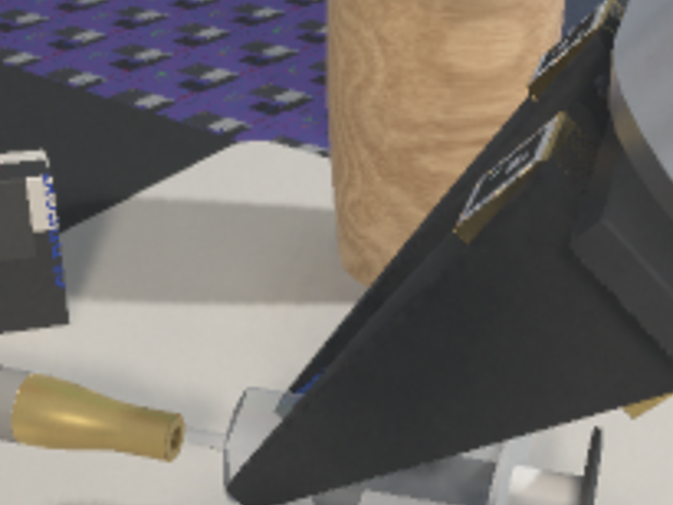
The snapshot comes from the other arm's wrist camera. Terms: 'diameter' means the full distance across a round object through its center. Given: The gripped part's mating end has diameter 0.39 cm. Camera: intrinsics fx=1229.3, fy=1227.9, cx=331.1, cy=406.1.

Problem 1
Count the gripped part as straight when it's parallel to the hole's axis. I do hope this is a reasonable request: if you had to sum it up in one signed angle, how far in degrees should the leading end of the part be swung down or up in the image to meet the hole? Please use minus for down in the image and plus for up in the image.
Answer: +1.7°
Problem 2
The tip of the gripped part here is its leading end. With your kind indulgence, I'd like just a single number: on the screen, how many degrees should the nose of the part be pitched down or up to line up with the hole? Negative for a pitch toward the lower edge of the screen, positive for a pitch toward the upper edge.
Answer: +1.7°
